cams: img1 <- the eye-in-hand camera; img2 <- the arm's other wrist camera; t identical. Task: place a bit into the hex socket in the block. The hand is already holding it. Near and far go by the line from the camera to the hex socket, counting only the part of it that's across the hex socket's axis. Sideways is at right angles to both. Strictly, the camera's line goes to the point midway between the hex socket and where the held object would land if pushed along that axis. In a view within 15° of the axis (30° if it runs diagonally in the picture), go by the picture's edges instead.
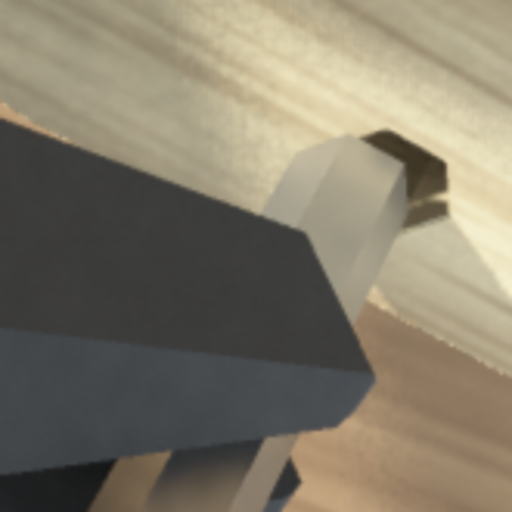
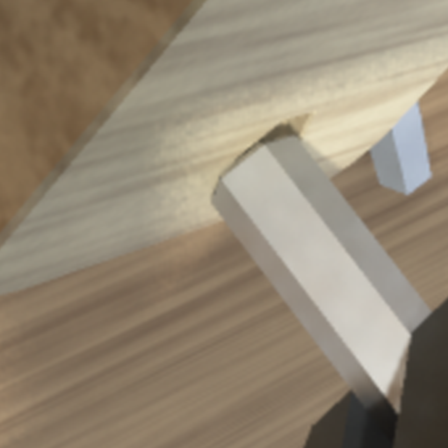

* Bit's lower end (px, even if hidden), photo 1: [355, 178]
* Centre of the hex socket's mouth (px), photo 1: [390, 183]
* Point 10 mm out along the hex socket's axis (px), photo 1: [341, 281]
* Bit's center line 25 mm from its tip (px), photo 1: [207, 456]
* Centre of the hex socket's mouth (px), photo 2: [269, 148]
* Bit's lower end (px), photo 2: [249, 163]
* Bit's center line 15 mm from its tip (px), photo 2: [392, 351]
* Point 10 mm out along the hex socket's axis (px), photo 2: [366, 269]
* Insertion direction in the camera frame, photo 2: [-0.62, -0.74, 0.25]
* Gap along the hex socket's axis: 0 mm
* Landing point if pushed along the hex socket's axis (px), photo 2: [247, 161]
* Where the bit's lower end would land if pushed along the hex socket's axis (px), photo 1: [356, 176]
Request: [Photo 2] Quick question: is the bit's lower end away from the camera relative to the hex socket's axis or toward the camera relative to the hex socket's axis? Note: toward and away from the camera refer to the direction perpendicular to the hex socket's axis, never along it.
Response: Toward
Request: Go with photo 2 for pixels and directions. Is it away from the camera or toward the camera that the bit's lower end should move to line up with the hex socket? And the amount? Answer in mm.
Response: Away, 1 mm
